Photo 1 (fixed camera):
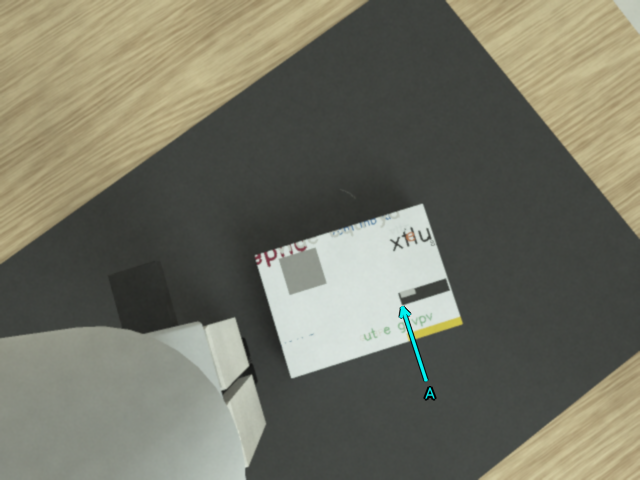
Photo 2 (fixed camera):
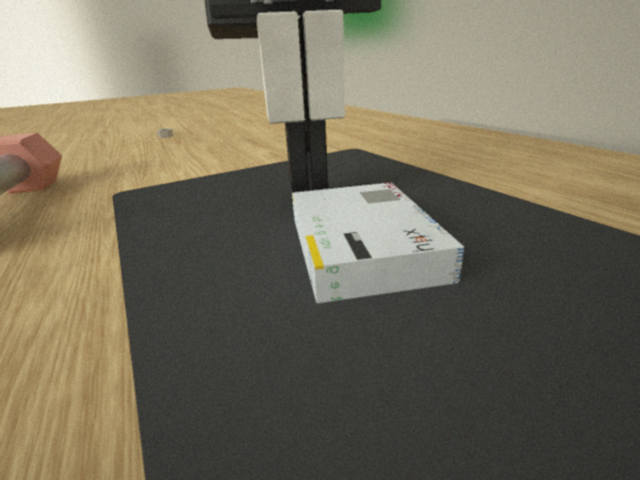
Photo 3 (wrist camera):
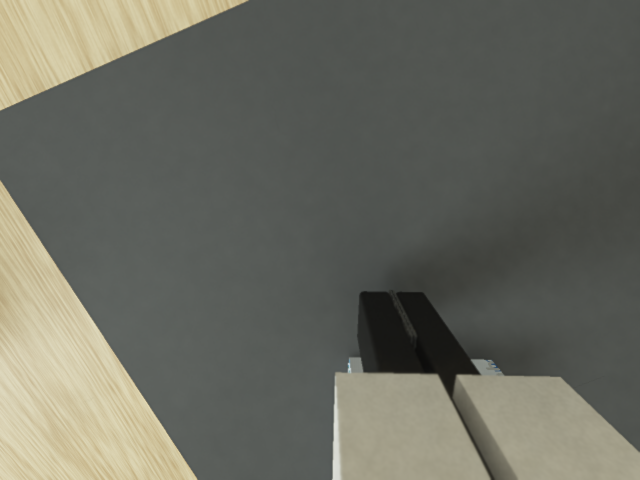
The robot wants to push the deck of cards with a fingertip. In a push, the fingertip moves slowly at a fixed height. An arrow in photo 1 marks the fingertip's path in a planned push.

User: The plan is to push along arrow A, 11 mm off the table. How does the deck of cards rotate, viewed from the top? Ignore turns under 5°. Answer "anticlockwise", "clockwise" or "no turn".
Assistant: anticlockwise

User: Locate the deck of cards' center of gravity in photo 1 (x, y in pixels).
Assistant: [356, 289]
